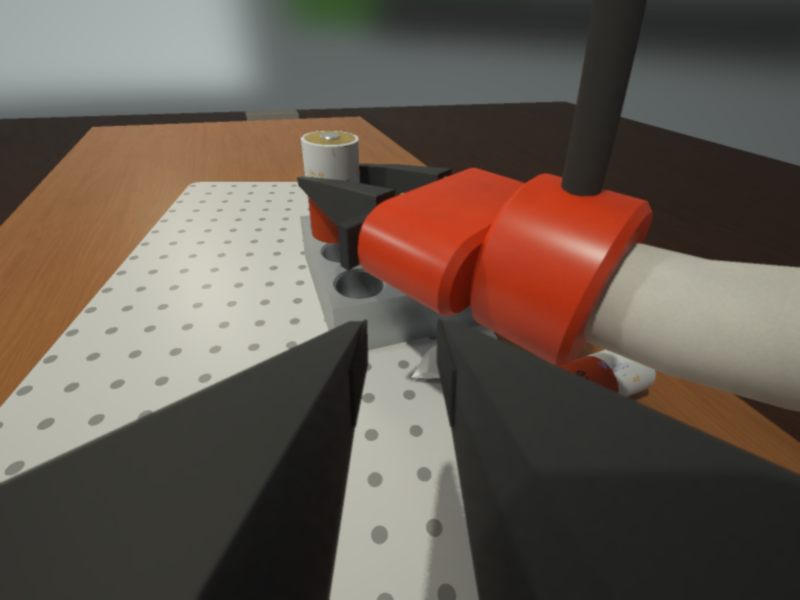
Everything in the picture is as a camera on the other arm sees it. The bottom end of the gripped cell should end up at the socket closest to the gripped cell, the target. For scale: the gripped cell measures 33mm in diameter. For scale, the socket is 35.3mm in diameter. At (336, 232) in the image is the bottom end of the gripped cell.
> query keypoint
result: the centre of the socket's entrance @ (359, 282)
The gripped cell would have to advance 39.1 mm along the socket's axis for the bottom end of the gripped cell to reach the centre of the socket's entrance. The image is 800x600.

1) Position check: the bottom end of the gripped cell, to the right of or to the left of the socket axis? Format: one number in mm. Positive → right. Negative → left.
-14.9

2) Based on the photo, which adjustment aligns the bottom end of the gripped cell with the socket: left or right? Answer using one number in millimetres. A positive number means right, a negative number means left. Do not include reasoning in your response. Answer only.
14.9

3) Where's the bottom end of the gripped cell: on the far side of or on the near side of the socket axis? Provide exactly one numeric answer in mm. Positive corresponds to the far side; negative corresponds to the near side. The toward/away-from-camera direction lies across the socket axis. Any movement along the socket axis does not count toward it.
5.1

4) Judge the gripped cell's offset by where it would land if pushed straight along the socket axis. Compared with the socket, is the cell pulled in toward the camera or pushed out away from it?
Pushed out

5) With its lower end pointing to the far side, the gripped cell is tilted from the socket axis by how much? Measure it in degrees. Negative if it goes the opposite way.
0
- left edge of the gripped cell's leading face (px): (311, 232)
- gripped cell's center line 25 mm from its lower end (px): (334, 197)
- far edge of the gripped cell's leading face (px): (336, 221)
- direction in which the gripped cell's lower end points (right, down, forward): [-0.04, 0.79, 0.61]
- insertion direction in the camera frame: [-0.04, 0.79, 0.61]
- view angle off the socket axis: 55°
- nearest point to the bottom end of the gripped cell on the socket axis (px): (358, 235)
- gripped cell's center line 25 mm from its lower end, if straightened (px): (334, 197)
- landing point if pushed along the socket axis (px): (339, 279)
